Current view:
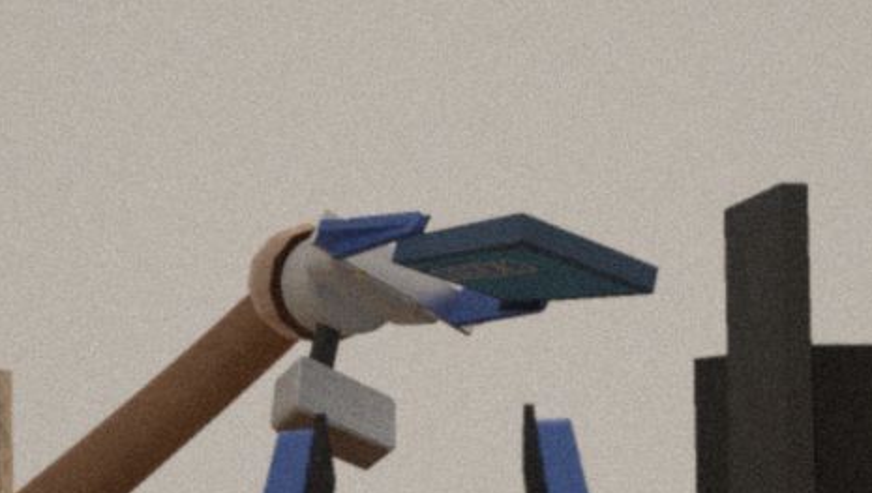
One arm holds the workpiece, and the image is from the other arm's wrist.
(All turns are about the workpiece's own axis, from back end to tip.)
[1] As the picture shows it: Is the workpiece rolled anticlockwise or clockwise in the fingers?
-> Anticlockwise

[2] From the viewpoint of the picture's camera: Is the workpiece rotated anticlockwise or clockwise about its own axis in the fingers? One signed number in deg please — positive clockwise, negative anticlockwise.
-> -12

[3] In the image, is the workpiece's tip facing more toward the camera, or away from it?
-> Toward
